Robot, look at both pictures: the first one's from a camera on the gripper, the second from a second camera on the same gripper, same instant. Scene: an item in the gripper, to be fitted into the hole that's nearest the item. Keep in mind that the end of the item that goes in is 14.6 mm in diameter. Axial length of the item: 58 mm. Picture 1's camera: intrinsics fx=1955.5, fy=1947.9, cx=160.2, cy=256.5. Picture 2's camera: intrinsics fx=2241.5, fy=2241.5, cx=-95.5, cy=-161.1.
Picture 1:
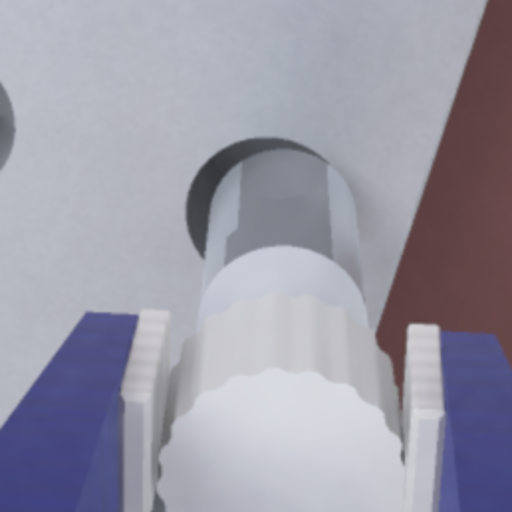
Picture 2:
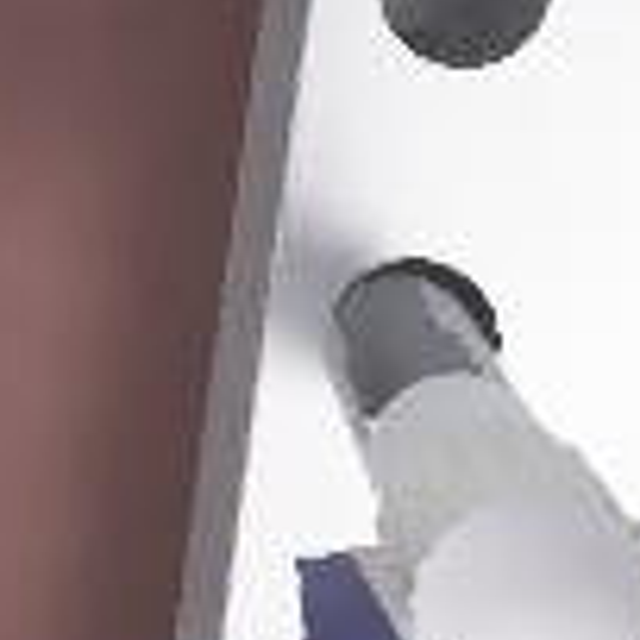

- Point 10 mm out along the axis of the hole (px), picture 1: [262, 252]
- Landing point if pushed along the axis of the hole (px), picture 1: [283, 213]
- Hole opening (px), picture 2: [413, 343]
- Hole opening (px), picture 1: [267, 214]
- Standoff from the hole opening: 0.0005 m
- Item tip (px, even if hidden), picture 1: [282, 215]
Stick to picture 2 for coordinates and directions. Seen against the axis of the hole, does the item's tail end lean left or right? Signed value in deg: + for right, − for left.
-2
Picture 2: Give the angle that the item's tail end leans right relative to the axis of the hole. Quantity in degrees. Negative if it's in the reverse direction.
-2
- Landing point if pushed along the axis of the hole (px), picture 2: [397, 347]
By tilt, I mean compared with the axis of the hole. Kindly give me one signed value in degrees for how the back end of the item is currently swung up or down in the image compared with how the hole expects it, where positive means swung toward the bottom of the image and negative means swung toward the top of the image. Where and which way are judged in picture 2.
+3°
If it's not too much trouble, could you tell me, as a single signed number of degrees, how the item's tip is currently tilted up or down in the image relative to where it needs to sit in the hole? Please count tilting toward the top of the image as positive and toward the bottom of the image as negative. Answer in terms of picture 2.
+3°
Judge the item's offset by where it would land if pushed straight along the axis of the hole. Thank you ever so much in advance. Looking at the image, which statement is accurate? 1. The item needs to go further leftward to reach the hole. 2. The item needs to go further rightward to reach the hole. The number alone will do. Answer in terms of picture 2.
2
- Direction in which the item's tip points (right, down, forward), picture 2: [0.05, -0.10, 0.99]
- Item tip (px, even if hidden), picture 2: [398, 348]
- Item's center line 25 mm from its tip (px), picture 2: [448, 444]
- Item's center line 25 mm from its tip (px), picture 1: [282, 309]
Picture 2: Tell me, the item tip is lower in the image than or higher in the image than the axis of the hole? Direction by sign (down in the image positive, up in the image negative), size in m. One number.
0.0003
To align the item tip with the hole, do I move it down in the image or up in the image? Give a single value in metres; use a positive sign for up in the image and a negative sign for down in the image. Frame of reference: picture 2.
0.0003
